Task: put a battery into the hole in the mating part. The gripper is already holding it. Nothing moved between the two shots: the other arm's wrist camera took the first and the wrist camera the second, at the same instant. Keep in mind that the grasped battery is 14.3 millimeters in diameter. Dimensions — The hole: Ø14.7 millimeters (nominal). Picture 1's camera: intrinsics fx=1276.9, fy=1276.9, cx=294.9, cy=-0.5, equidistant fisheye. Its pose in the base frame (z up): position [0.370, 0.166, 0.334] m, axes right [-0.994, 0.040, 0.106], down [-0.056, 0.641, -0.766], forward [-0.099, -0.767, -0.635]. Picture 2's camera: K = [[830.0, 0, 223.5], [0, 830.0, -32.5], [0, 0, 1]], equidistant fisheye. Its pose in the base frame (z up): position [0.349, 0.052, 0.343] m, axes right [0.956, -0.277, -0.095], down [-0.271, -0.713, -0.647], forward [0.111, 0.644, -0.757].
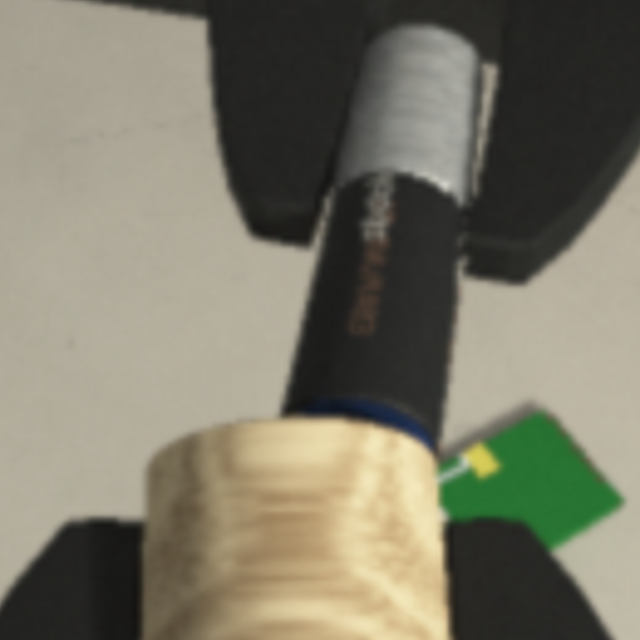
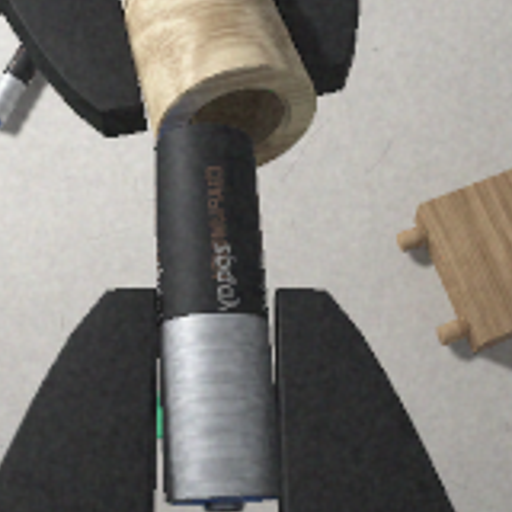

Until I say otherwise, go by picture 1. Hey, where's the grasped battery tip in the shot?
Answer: (357, 444)
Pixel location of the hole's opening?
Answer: (290, 471)
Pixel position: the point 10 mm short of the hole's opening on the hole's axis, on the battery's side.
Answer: (288, 368)
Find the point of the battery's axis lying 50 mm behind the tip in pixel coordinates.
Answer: (422, 73)
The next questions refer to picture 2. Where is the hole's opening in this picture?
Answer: (238, 126)
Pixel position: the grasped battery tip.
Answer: (204, 145)
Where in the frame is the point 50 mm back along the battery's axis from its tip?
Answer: (224, 502)
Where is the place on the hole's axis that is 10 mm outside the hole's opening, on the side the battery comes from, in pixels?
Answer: (258, 179)
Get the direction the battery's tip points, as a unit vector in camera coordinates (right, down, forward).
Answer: [-0.06, -0.77, 0.64]
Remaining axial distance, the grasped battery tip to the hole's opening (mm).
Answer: 2 mm
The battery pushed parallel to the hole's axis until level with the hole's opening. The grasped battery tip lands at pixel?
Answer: (200, 133)
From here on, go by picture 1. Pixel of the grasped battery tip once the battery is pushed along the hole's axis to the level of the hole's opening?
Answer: (358, 468)
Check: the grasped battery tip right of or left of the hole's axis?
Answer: right
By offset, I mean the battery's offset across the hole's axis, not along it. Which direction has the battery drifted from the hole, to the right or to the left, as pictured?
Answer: It has drifted to the right.
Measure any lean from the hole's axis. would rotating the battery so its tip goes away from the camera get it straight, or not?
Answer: yes
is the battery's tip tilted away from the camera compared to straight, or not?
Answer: no
